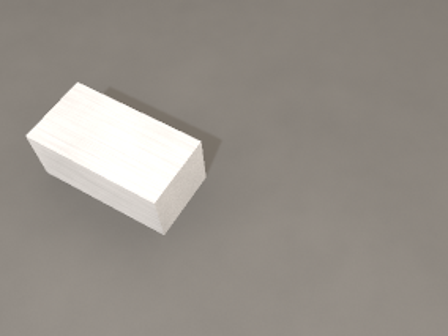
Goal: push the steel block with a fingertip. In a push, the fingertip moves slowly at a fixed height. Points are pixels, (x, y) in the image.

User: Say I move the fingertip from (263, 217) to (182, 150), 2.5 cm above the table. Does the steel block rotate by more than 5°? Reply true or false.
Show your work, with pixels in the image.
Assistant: In the image, it goes mostly left.
The center of mass is at (120, 157). Projected to the push's height, it's at (115, 145).
The push's line passes above the center of mass.
Pushing left, above the center of mass, turns it counterclockwise.
Answer: true
